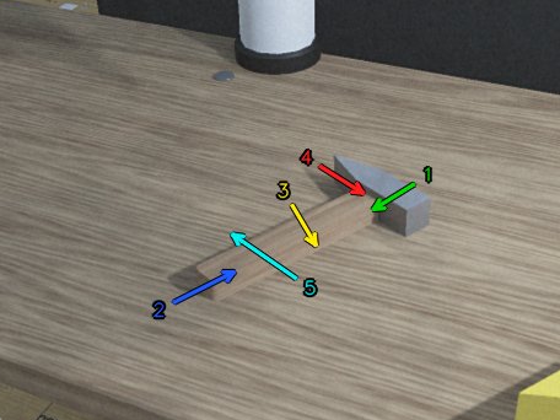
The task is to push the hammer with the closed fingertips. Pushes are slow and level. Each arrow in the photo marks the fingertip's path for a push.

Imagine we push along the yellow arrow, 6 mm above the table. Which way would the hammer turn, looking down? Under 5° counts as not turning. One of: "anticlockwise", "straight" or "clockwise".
anticlockwise
